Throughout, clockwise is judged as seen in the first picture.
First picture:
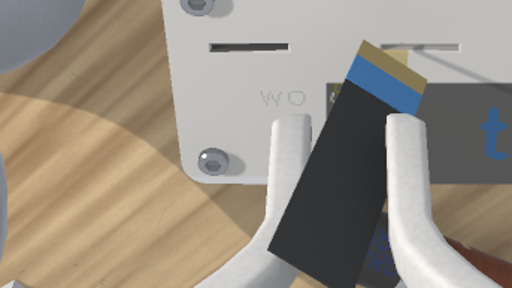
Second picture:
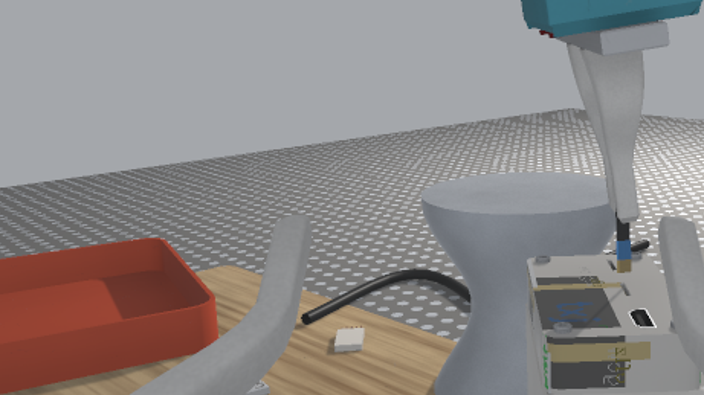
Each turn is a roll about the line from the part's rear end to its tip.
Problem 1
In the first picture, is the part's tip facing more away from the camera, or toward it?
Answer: Away
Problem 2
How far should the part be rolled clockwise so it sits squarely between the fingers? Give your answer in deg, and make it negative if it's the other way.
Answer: -29
